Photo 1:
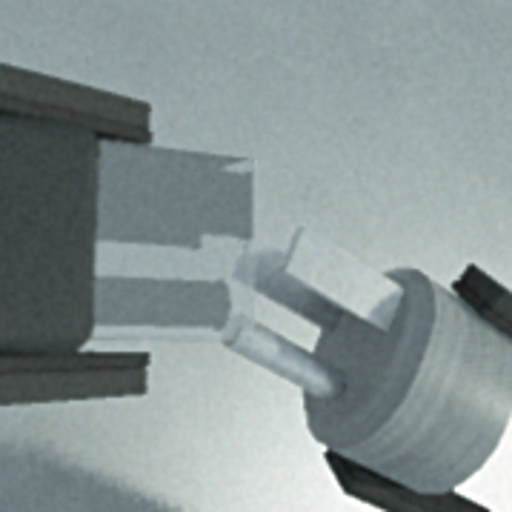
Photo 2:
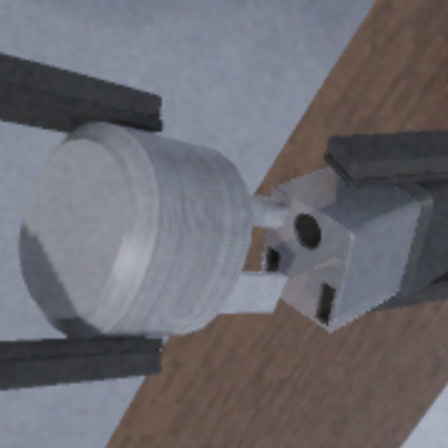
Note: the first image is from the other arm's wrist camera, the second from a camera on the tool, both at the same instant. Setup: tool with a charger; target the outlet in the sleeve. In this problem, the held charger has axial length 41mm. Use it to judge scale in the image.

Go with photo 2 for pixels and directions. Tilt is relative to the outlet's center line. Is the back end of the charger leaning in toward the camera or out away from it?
toward
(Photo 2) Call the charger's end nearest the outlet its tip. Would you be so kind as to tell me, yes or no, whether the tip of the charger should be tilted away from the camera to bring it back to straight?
No
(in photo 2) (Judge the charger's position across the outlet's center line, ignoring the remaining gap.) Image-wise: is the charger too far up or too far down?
Too far up
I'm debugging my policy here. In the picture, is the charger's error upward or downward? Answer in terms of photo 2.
Upward
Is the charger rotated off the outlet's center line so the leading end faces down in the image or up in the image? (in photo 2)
Down
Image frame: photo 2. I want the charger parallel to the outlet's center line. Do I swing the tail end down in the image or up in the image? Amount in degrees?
17 deg down
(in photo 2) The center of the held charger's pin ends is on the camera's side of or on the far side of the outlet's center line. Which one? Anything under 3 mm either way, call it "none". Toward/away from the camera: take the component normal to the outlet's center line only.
none
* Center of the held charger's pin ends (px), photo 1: x=248, y=286
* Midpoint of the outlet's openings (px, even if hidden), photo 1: x=219, y=255
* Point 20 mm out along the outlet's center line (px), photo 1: x=355, y=265
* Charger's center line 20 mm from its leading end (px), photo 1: x=364, y=354
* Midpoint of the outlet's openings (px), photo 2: x=301, y=261
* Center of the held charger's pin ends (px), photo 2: x=262, y=246
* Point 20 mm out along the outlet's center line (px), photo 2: x=213, y=304
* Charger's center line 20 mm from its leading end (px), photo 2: x=180, y=238
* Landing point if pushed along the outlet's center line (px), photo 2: x=288, y=234
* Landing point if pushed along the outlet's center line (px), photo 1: x=204, y=284
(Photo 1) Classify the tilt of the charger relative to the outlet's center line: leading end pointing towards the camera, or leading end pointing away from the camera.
Away
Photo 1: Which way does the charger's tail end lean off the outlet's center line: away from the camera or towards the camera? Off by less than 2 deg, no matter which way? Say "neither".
Towards
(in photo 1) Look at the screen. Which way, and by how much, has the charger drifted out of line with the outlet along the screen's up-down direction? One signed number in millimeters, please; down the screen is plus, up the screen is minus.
+3.6 mm
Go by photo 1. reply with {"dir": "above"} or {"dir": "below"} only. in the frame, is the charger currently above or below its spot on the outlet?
{"dir": "below"}
